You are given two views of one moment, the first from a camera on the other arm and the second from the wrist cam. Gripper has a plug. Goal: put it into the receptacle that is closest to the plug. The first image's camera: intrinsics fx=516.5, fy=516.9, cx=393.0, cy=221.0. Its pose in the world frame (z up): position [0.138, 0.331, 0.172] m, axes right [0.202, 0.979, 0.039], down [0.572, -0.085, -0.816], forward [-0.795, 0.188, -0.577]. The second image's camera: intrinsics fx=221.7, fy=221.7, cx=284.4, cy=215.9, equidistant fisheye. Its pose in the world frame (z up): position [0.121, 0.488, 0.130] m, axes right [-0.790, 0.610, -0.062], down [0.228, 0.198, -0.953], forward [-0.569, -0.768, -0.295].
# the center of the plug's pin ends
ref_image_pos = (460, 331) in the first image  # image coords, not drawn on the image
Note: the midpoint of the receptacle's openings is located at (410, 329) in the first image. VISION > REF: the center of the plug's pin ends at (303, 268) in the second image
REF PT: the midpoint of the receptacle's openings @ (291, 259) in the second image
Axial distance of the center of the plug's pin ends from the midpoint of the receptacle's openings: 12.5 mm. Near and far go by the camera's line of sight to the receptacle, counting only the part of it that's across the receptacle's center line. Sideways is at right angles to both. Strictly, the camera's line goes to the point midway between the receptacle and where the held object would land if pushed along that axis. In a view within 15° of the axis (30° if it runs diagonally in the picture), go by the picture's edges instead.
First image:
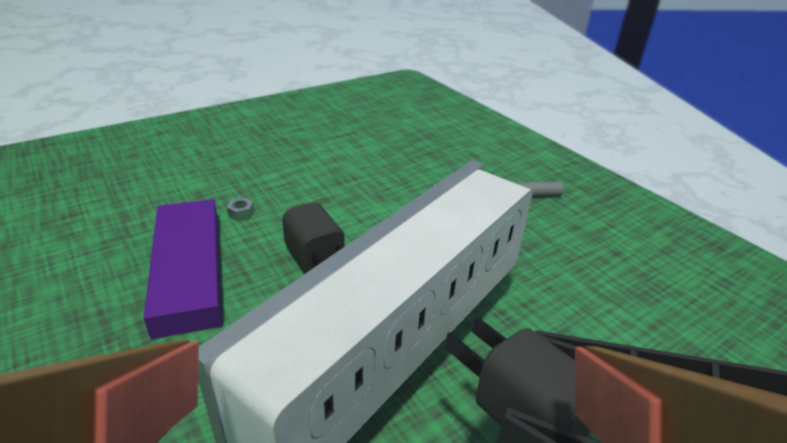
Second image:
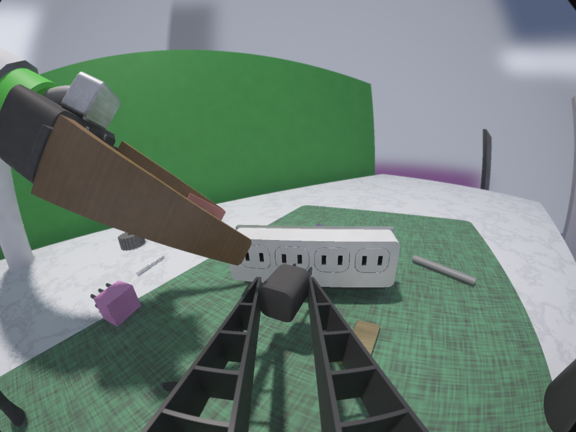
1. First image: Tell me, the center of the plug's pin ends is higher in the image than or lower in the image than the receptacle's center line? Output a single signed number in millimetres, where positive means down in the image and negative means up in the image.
-7.8
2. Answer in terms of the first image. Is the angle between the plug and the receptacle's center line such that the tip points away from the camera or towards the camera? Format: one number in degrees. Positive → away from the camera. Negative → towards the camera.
9
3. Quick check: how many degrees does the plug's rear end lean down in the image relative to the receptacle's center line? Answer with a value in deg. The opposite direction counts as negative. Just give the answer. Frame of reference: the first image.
9
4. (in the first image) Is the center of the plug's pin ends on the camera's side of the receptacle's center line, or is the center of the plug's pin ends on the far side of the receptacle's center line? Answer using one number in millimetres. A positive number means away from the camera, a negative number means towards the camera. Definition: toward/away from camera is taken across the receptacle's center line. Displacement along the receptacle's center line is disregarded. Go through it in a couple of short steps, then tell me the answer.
The first image: tip at (460, 331), receptacle at (410, 329)
The second image: tip at (303, 268), receptacle at (291, 259)
Let g be the gap along the axis, d the offset away from the first image's camera, and s the offset downward in the first image
s ≈ -7.8 mm
In the first image it looks 14.4 mm out along the axis: 0.93 g + 0.37 d + 0.01 s = 14.4
In the second image it looks 10.4 mm across the axis (right is positive): 0.87 d - 0.49 s = 10.4
Solving: g = 12.6 mm, d = 7.6 mm
=> 7.6
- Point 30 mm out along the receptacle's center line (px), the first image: (491, 378)
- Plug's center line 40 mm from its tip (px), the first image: (562, 413)
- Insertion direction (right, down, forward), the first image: [-0.78, -0.38, 0.49]
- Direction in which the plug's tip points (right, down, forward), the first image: [-0.63, -0.45, 0.63]
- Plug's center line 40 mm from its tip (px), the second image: (279, 299)
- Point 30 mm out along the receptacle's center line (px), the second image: (283, 279)
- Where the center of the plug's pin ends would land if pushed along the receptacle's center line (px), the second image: (305, 260)
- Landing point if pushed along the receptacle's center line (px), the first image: (429, 313)
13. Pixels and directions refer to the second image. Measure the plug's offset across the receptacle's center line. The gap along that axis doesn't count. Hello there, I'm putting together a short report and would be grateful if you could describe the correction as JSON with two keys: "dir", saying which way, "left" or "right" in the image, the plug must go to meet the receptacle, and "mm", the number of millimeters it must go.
{"dir": "left", "mm": 10.5}
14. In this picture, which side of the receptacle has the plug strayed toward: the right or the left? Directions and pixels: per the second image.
It has strayed toward the right.
